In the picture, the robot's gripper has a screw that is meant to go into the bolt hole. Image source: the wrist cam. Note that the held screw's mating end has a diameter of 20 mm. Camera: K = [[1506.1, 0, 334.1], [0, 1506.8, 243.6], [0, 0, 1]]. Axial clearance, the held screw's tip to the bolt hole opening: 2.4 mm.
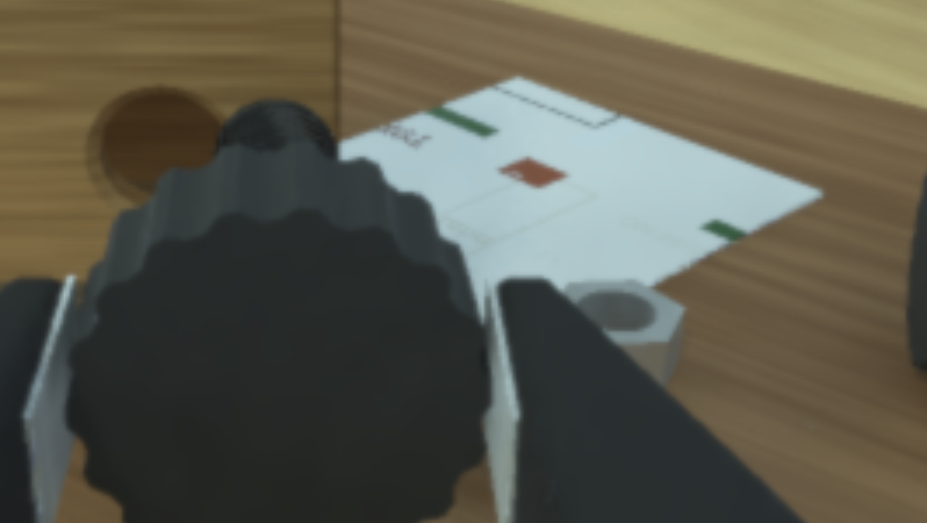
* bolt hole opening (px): (164, 159)
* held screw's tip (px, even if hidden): (275, 156)
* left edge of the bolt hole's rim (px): (98, 148)
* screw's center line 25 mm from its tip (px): (277, 220)
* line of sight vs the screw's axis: 21 degrees
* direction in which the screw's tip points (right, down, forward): [-0.04, -0.42, 0.91]
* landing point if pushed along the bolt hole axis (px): (276, 149)
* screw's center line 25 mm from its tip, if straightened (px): (269, 230)
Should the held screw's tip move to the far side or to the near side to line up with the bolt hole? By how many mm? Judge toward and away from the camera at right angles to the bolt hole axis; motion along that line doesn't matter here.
4.9 mm to the far side
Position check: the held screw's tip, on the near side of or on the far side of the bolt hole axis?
near side
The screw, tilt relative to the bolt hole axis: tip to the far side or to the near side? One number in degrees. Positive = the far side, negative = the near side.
4
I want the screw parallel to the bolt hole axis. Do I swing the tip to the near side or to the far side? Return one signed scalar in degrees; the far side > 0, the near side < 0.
-4
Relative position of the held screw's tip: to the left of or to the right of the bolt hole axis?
right
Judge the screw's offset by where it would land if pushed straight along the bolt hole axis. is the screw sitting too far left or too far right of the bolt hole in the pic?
too far right
